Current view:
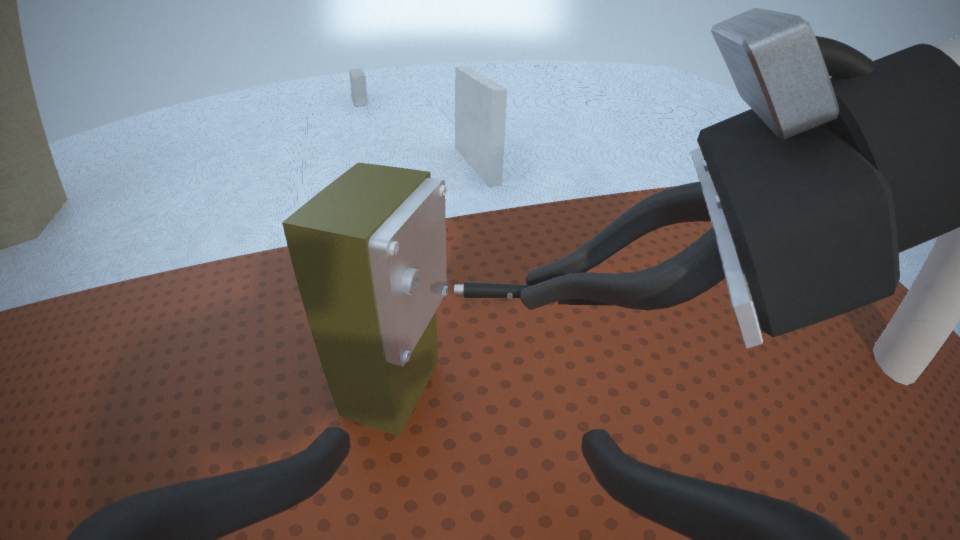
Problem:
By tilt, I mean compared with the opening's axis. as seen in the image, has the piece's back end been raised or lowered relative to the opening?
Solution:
it's been raised.
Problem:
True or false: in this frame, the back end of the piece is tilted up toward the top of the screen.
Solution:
True
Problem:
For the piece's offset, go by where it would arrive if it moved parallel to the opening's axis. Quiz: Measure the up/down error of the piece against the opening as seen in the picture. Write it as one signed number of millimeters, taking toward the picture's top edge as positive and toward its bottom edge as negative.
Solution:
+1.0 mm
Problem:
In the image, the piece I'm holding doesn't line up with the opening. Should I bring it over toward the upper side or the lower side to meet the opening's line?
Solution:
lower
